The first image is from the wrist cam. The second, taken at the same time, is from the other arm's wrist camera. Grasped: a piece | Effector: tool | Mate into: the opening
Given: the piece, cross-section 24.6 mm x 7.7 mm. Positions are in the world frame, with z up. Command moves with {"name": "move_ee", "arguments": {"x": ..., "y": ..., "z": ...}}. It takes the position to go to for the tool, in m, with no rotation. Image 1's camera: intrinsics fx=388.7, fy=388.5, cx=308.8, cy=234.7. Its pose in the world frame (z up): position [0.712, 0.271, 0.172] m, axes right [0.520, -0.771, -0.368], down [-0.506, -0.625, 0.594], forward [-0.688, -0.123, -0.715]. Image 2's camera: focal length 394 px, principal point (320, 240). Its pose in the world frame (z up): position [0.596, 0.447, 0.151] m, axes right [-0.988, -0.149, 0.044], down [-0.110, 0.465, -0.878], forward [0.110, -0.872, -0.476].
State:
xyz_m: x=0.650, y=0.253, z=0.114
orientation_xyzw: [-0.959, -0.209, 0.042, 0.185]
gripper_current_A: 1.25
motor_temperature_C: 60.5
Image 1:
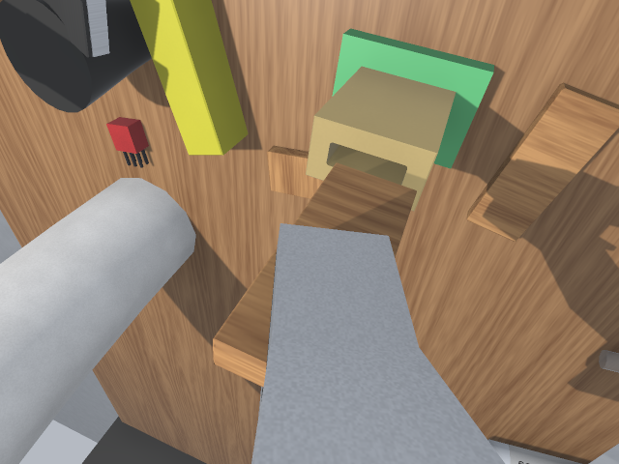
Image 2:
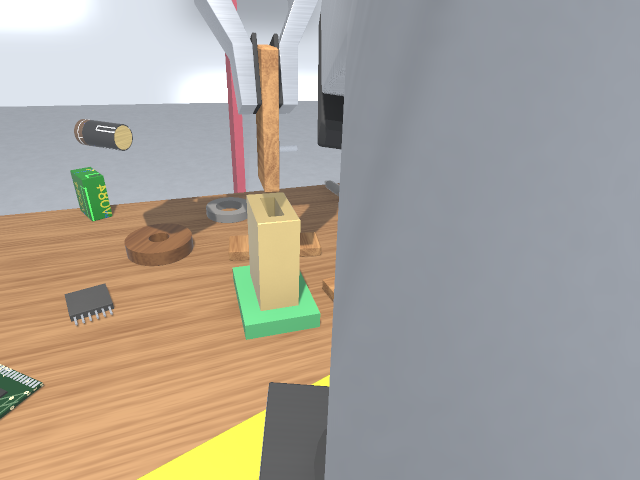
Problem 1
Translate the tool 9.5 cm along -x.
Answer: {"name": "move_ee", "arguments": {"x": 0.555, "y": 0.253, "z": 0.114}}
